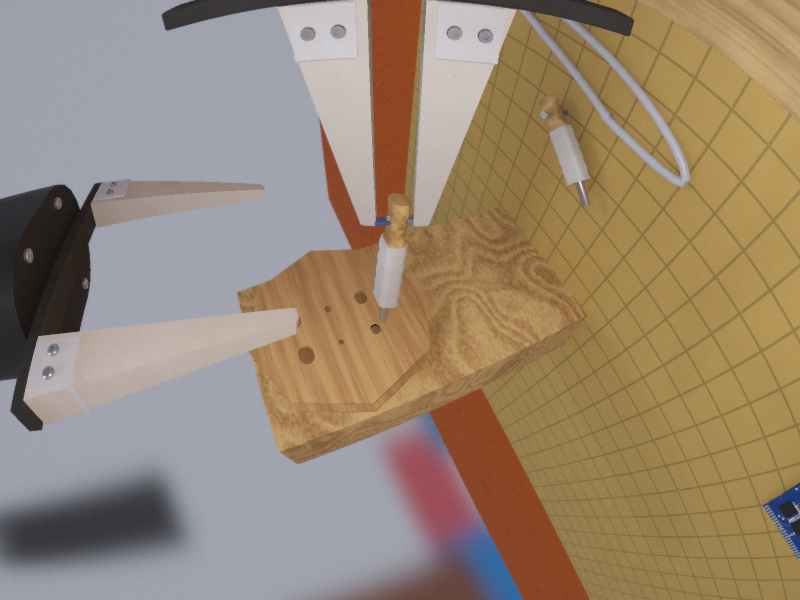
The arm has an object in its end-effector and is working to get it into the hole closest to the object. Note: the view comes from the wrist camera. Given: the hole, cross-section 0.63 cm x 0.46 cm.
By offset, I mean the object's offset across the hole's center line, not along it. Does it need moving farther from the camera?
Yes.
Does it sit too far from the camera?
No.
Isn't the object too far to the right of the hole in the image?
Yes
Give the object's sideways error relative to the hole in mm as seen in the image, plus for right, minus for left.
+3.8 mm
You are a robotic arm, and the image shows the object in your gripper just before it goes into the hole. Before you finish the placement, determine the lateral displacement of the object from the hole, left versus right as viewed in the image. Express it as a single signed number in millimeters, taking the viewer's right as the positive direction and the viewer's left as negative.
+3.8 mm
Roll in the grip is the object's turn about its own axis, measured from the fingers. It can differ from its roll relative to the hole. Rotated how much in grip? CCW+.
+19.5°
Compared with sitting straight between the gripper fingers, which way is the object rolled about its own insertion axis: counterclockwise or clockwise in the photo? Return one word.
counterclockwise
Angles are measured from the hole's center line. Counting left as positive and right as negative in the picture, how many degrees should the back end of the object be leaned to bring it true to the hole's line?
8.3°
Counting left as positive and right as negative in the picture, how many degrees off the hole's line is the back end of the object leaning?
-8.3°
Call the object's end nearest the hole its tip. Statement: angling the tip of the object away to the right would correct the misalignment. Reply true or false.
true
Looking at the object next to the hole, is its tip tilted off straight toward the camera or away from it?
Its tip is tilted off toward the camera.
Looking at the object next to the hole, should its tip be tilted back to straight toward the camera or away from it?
Its tip should be tilted back away from the camera.
